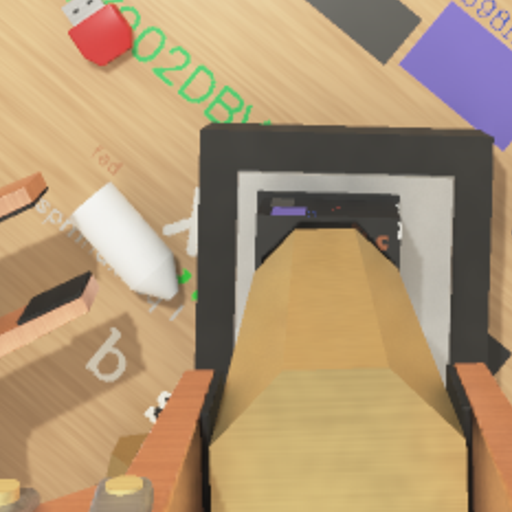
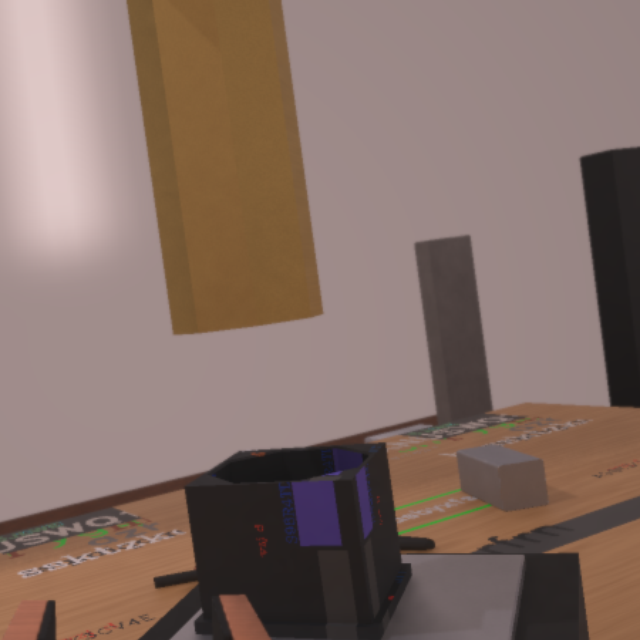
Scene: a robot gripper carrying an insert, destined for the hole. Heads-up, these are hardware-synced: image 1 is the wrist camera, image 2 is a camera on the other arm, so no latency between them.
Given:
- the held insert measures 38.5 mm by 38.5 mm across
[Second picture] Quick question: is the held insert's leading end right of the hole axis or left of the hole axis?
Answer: left
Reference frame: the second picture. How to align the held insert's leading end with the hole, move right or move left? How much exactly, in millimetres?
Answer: right, 5.7 mm
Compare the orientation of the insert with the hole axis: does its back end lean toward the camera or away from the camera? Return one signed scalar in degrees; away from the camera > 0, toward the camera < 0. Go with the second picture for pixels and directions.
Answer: +0.8
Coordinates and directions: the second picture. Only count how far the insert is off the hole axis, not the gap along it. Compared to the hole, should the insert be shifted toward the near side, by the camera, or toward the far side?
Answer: Toward the near side, 1.7 mm.
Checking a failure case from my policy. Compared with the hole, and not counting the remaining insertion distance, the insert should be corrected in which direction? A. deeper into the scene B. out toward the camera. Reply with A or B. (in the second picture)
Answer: B
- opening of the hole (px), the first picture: [326, 288]
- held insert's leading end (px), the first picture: [326, 300]
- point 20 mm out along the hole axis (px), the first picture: [326, 304]
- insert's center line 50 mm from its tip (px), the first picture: [330, 355]
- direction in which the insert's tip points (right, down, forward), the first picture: [-0.01, -0.03, 1.00]
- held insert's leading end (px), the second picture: [248, 324]
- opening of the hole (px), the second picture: [288, 463]
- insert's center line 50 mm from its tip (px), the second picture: [223, 143]
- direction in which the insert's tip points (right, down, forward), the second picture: [0.14, 0.99, 0.03]
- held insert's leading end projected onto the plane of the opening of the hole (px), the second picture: [268, 464]
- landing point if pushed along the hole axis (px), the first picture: [326, 269]
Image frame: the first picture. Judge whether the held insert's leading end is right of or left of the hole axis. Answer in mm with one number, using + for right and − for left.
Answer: 0.0
